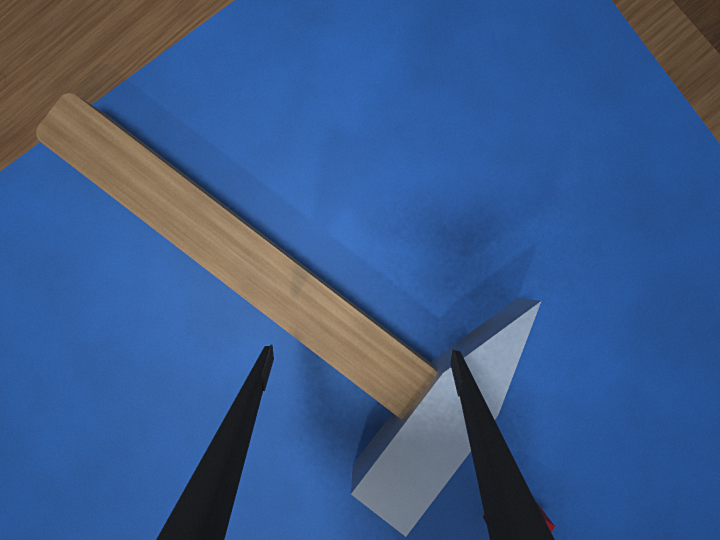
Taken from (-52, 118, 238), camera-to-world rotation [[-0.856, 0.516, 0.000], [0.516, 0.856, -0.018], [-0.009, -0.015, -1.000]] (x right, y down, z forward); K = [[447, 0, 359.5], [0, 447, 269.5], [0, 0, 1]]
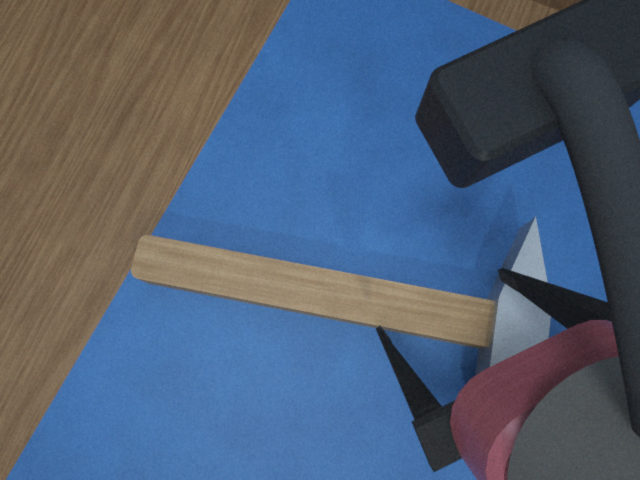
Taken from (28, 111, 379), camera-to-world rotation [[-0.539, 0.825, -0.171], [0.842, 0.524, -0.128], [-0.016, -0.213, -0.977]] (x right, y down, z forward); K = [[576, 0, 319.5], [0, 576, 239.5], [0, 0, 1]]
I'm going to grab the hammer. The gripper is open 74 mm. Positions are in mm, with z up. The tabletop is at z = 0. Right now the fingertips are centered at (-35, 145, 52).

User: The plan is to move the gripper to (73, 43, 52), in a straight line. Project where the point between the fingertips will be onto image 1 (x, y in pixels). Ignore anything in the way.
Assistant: (15, 278)

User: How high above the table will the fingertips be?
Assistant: 52 mm

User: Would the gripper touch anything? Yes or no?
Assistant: No

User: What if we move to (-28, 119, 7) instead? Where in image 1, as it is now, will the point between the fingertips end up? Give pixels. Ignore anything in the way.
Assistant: (324, 302)

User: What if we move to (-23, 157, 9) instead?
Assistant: (354, 371)

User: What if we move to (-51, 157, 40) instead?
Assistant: (405, 352)
